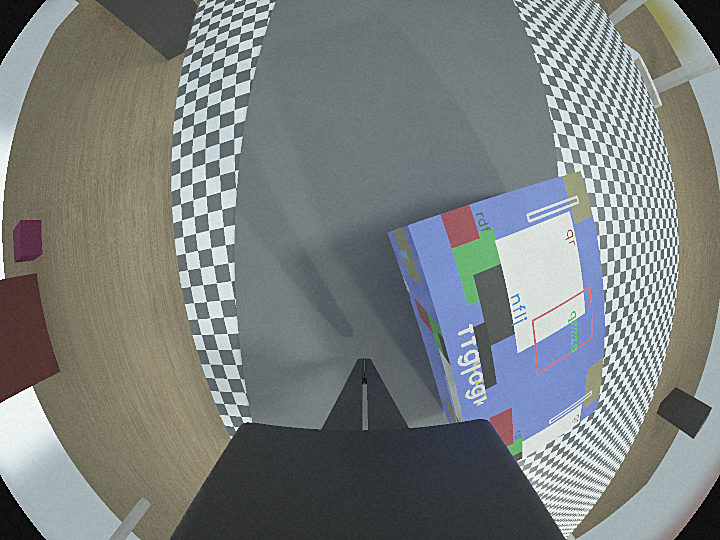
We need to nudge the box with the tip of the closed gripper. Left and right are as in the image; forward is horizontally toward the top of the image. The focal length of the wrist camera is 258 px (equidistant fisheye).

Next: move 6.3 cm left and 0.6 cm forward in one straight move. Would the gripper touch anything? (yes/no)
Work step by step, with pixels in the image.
Path of the gripper's tip: (364, 361) to (267, 349)
Height above the table: 0.9 cm to 0.9 cm
Nothing is in the way.
Answer: no

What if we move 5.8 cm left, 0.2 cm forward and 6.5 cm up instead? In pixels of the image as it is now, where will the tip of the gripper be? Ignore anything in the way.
(232, 411)

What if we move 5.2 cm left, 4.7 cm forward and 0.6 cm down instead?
(281, 285)
